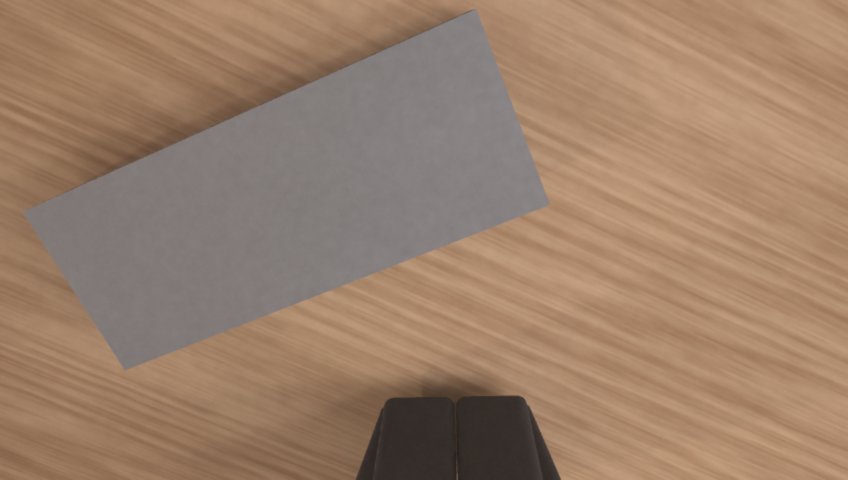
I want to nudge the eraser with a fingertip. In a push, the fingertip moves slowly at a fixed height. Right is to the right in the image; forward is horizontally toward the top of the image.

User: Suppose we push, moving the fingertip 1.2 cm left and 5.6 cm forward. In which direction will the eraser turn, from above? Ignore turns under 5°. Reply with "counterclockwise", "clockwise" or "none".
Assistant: counterclockwise
